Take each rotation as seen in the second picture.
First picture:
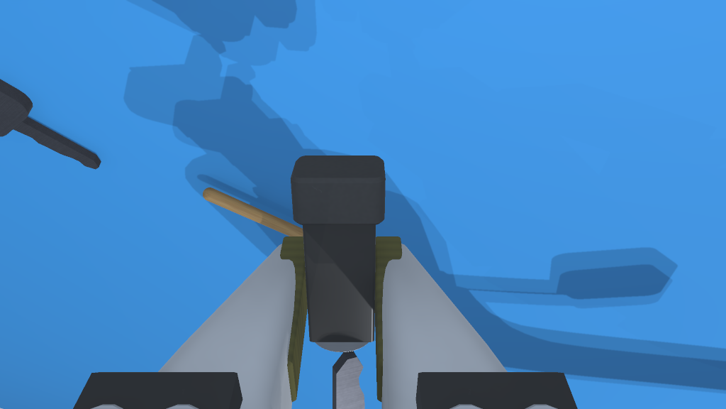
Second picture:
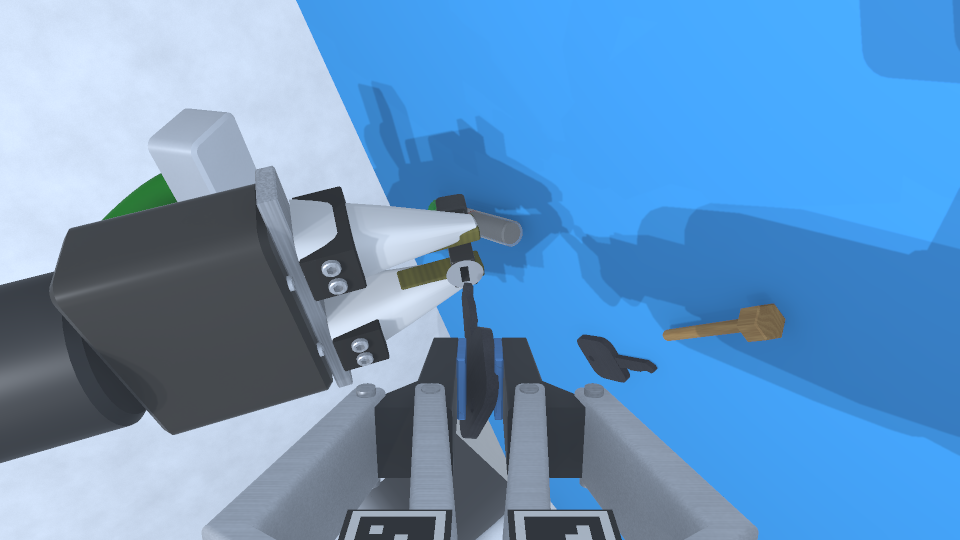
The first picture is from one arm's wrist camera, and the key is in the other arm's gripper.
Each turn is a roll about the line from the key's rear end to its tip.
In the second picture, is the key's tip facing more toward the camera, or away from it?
Away

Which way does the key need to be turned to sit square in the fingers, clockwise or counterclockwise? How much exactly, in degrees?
Counterclockwise, 16.9°

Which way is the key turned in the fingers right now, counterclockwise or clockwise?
Clockwise
